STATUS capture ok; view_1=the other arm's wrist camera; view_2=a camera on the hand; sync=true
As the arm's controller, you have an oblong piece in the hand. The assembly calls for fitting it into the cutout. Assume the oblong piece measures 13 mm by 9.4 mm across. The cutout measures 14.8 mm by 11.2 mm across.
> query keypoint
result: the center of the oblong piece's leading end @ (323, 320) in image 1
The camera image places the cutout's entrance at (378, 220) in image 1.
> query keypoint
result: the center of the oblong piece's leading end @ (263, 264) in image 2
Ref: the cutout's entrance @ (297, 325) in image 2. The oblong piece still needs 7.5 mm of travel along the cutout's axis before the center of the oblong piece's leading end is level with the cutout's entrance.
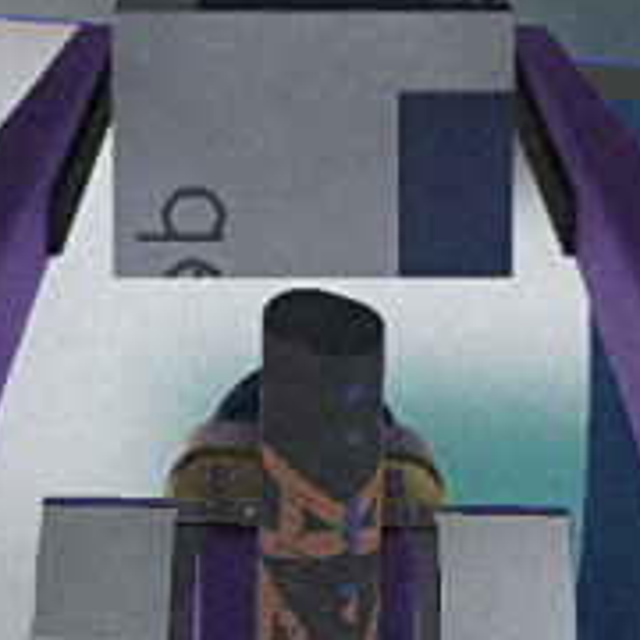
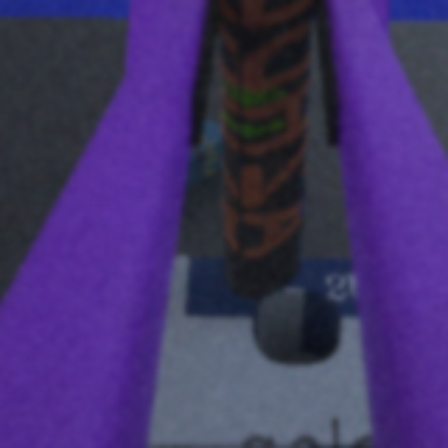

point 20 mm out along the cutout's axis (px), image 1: (378, 407)
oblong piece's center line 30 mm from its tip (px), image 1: (316, 601)
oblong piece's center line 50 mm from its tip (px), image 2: (266, 61)
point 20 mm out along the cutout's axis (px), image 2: (303, 250)
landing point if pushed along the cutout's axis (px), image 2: (261, 291)
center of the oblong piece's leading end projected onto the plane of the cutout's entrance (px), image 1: (323, 247)
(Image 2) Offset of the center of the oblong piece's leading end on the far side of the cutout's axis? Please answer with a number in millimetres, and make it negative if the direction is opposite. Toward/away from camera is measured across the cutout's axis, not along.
4.9
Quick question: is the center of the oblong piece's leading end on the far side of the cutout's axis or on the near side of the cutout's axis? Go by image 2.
far side
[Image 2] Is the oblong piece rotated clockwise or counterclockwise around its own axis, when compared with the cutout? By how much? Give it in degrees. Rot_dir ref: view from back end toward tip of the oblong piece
counterclockwise, 26°
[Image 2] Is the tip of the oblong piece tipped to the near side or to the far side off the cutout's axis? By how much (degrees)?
far side, 3°
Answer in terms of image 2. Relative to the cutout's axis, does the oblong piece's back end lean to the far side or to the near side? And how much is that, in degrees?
near side, 3°
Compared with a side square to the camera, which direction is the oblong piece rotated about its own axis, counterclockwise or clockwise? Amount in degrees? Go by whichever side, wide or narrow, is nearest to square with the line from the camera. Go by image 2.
counterclockwise, 26°
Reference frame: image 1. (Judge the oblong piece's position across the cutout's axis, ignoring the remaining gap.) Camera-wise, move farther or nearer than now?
Farther
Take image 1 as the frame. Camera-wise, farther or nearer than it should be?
Nearer
